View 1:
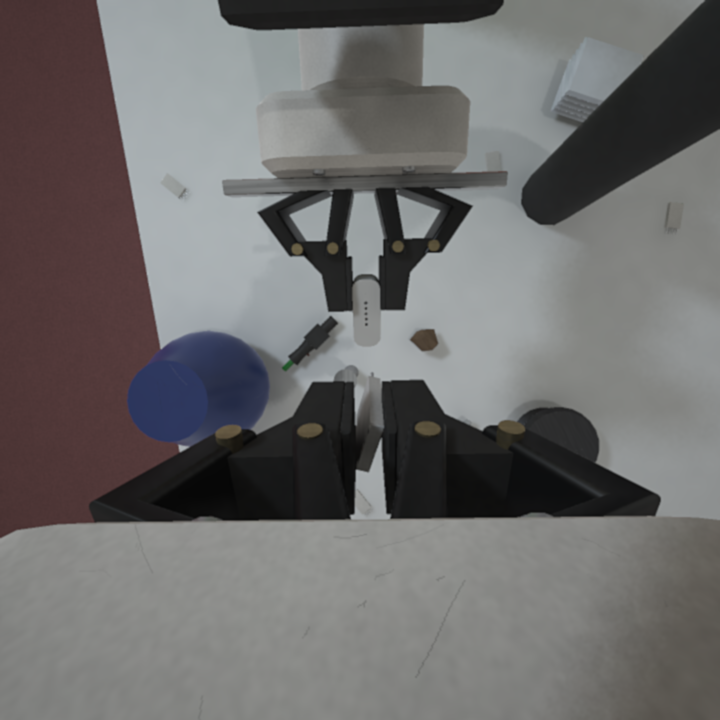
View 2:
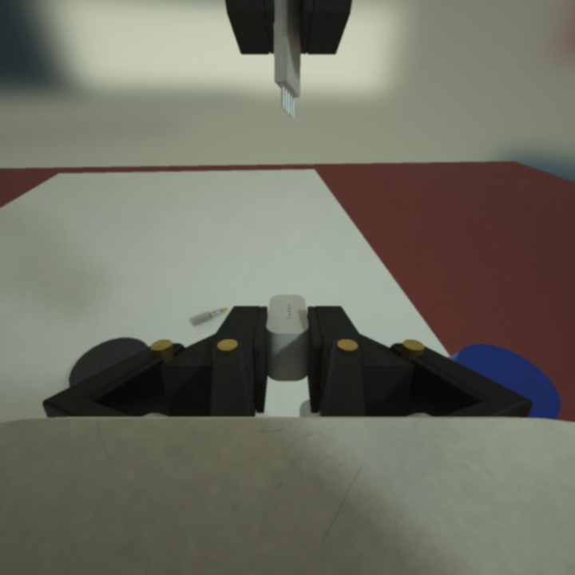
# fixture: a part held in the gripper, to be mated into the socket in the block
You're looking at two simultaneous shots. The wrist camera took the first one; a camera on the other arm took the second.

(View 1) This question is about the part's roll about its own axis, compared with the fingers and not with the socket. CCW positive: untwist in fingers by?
+17°
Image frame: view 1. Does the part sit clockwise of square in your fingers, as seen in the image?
Yes
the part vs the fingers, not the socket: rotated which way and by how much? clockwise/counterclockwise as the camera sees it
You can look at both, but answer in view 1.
clockwise, 17°
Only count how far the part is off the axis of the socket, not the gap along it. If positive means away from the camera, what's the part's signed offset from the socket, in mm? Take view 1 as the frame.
+8 mm
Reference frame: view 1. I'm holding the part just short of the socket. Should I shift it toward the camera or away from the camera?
I should shift it toward the camera.
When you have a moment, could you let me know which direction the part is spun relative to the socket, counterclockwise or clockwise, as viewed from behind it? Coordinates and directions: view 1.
Clockwise
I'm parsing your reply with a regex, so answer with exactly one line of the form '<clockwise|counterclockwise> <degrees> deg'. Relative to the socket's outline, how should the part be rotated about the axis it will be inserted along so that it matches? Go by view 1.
counterclockwise 17 deg
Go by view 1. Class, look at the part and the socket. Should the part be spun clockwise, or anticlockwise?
anticlockwise
